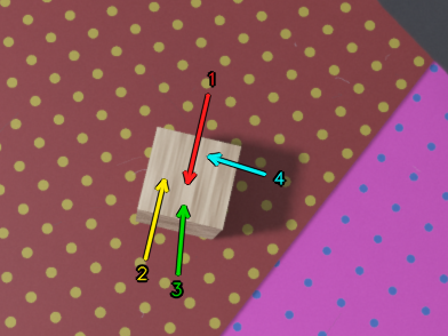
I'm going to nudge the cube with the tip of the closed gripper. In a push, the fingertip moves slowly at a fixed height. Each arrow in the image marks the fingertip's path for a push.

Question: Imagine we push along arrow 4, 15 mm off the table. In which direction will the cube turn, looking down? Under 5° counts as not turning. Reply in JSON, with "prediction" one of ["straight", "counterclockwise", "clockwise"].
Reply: {"prediction": "counterclockwise"}
